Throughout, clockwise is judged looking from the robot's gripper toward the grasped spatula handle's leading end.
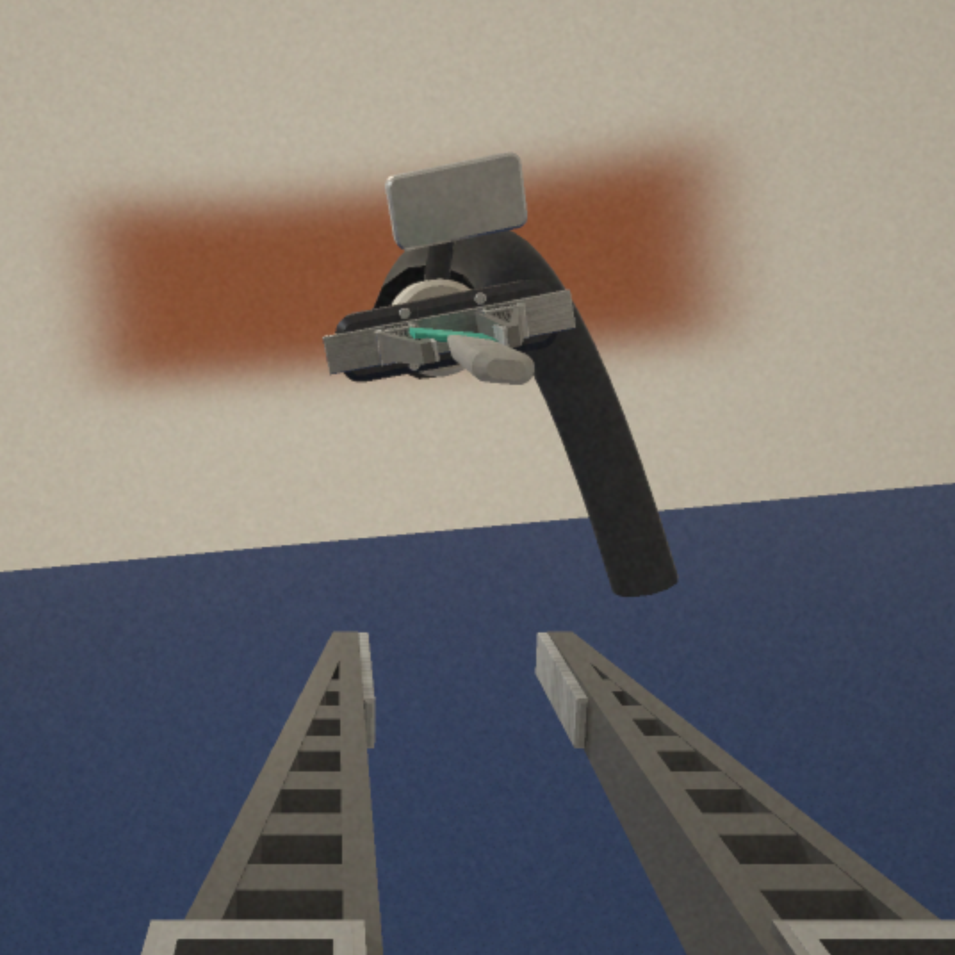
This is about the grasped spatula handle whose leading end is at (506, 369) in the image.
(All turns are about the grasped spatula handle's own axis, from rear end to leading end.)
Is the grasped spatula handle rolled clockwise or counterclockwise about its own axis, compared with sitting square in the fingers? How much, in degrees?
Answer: counterclockwise, 16°
